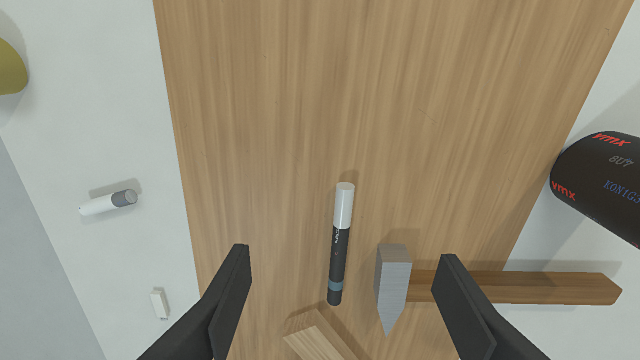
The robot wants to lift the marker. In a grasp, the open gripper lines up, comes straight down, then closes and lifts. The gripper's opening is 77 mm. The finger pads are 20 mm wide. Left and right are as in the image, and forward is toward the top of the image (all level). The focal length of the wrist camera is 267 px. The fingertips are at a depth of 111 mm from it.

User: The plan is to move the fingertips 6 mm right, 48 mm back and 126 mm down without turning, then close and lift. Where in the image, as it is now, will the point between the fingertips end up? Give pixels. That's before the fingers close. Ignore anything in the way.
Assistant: [340, 208]

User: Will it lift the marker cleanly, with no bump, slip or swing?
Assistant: Yes.

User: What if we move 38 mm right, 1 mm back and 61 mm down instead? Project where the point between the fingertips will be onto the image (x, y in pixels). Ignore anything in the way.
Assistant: [398, 199]

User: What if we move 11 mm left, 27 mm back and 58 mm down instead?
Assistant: [319, 235]

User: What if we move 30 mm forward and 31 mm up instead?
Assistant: [352, 267]

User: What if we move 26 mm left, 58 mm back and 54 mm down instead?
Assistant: [298, 274]
